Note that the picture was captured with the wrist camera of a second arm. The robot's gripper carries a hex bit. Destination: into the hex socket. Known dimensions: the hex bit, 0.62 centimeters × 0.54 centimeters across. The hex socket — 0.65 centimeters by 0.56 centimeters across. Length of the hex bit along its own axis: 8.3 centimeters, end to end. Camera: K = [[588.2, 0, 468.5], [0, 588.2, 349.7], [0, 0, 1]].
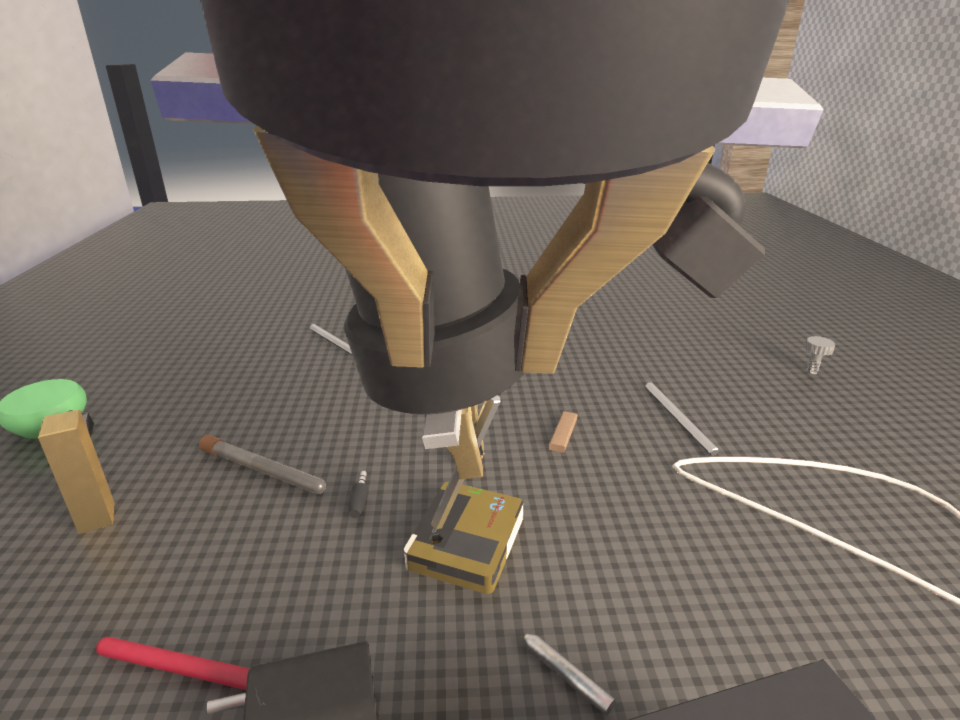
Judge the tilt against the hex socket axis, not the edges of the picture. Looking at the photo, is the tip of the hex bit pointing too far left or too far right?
It's pointing too far left.
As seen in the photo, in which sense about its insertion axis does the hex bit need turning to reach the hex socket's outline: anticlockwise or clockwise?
clockwise
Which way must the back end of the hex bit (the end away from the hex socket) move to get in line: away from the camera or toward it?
Away from the camera
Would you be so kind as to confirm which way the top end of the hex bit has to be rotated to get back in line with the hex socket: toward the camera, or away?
Away
